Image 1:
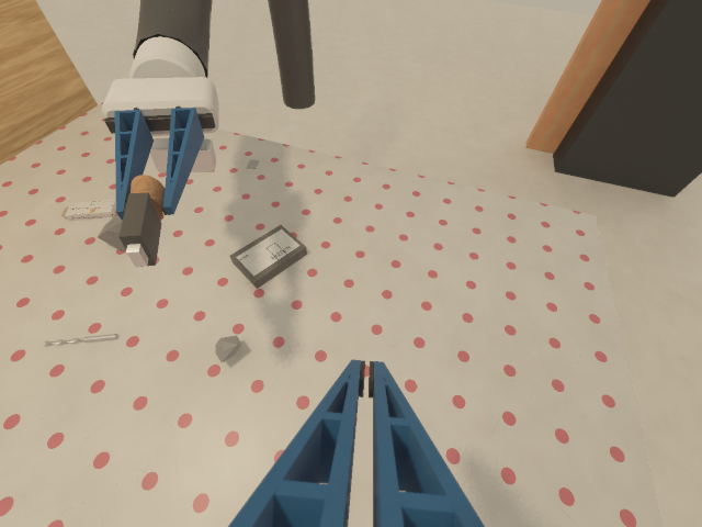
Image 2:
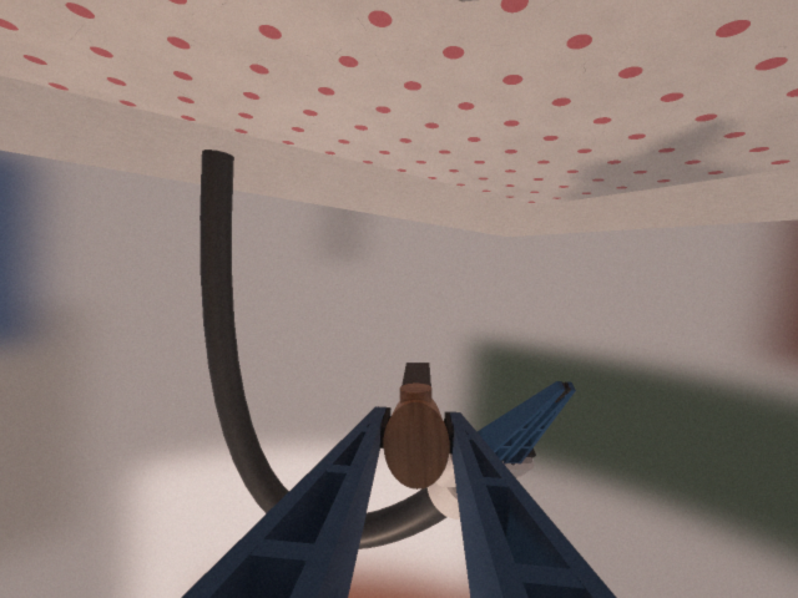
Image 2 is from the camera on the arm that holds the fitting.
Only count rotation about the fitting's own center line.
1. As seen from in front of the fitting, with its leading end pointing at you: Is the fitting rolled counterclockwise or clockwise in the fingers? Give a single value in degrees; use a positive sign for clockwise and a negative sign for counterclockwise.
4
